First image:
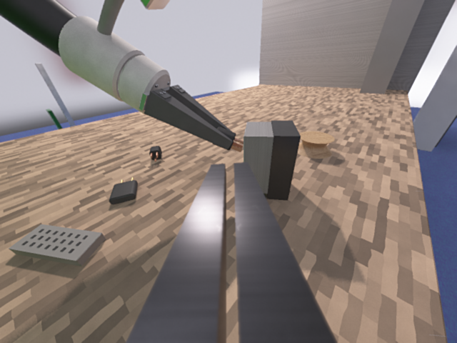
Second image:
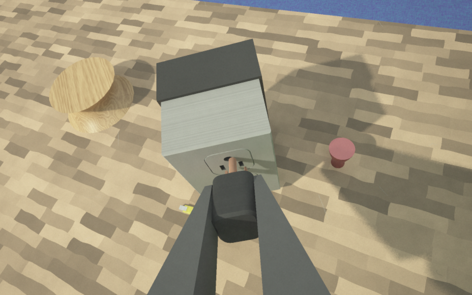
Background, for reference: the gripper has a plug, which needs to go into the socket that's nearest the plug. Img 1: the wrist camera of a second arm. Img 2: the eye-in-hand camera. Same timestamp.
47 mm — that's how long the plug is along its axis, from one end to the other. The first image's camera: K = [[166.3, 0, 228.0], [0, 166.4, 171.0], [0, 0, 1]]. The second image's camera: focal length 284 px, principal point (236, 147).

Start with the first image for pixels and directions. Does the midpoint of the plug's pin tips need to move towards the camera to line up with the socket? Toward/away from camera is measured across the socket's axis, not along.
No
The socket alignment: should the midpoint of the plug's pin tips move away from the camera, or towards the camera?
Away
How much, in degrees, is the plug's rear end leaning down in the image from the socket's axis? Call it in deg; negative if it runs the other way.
-20
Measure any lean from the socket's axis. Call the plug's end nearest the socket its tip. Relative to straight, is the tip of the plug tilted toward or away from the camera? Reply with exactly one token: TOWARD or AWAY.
AWAY
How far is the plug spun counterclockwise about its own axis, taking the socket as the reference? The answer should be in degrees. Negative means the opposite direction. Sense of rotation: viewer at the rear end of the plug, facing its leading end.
1
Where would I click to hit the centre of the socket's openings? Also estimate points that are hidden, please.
(245, 145)
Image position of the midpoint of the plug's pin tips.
(243, 146)
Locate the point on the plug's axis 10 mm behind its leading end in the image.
(237, 143)
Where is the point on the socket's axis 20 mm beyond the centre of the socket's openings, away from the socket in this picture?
(232, 145)
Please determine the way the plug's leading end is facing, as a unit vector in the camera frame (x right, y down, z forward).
[0.93, 0.36, 0.04]
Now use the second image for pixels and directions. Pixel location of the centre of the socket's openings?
(230, 162)
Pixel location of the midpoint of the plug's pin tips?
(234, 166)
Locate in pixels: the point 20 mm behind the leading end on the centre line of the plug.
(236, 189)
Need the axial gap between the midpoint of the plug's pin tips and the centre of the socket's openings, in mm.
3.0
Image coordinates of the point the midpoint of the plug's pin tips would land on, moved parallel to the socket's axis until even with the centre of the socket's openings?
(234, 161)
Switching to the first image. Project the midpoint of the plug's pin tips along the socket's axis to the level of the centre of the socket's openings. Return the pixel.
(244, 146)
